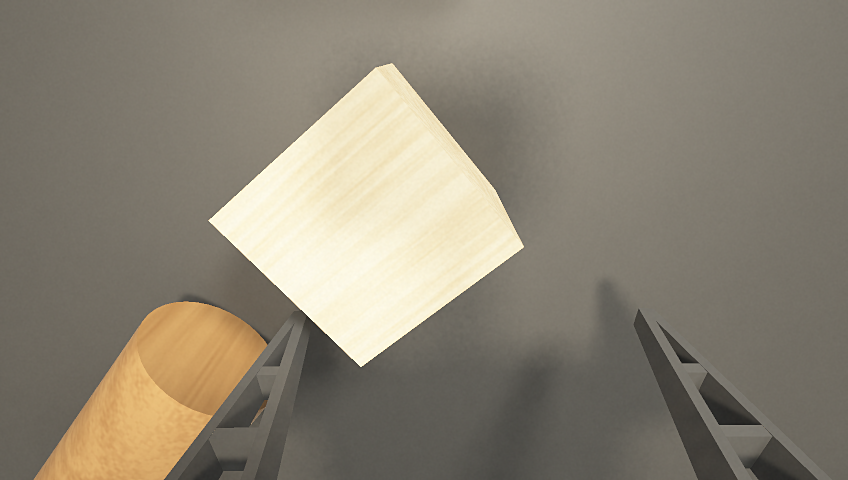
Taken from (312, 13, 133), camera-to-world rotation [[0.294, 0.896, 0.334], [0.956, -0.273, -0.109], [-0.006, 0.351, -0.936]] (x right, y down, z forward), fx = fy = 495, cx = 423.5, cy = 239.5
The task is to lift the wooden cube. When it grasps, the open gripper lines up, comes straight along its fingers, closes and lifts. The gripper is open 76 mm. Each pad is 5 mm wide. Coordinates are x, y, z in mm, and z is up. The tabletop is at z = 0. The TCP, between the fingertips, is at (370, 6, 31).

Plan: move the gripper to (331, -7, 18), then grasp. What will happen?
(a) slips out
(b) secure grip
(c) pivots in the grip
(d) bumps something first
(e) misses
b
